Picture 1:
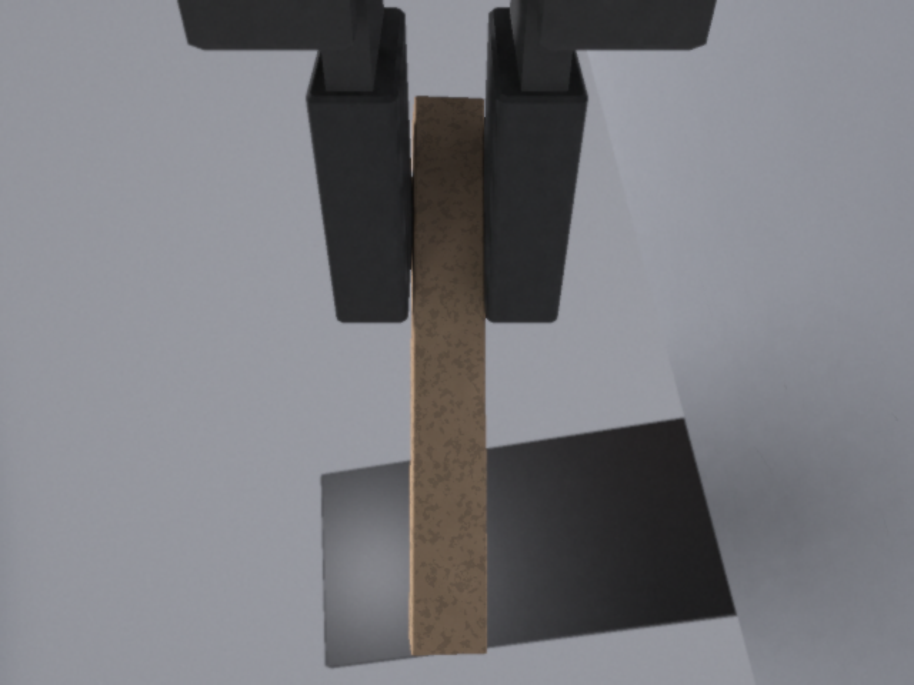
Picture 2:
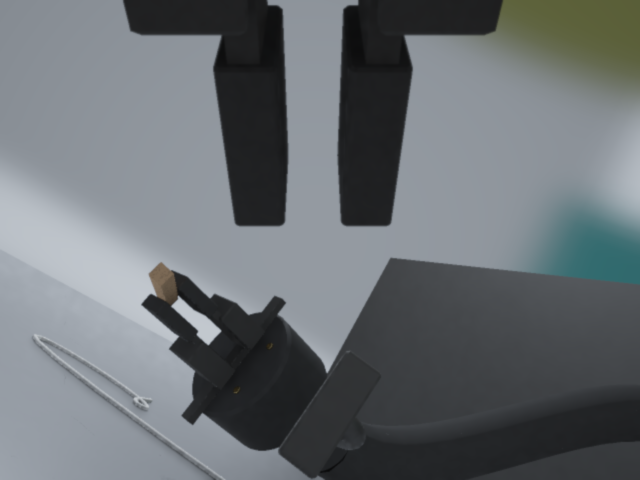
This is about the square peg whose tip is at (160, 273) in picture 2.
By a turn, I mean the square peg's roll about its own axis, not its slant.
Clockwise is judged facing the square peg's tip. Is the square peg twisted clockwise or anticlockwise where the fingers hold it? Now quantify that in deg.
5° clockwise
